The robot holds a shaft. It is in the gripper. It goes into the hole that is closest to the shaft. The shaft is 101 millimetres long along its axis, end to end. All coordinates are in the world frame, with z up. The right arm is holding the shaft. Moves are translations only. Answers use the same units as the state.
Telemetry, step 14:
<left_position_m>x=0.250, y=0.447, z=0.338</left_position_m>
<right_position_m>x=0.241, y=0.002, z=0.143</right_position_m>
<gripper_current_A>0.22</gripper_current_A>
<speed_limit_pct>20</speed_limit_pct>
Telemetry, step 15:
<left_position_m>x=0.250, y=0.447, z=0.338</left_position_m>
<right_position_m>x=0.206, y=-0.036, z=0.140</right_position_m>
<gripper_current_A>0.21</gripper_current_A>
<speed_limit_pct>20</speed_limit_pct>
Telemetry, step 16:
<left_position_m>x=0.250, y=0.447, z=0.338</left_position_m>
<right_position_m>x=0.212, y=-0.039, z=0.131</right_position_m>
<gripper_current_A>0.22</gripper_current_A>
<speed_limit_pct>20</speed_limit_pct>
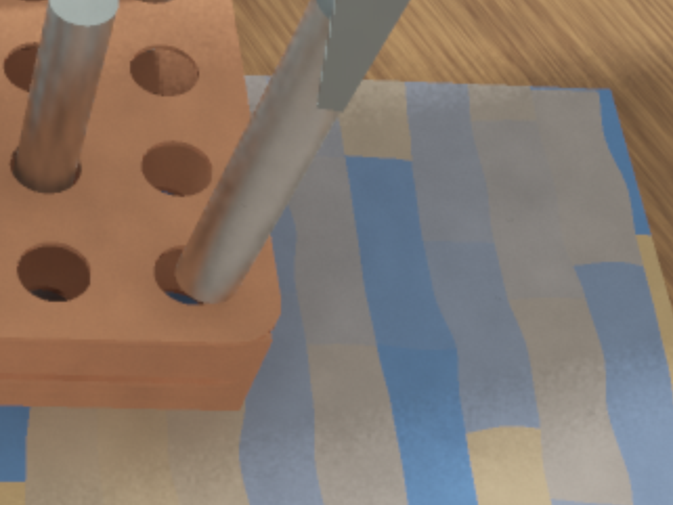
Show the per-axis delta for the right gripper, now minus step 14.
x=-0.029, y=-0.041, z=-0.012
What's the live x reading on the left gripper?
0.250 m
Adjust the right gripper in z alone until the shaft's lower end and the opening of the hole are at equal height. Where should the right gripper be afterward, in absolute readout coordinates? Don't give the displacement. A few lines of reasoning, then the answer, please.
Now at x=0.212, y=-0.039, z=0.131
Move by x=0.000, y=0.000, z=-0.008
x: 0.212 + 0.000 = 0.212
y: -0.039 + 0.000 = -0.039
z: 0.131 - 0.008 = 0.123
Answer: x=0.212, y=-0.039, z=0.123
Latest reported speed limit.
20%
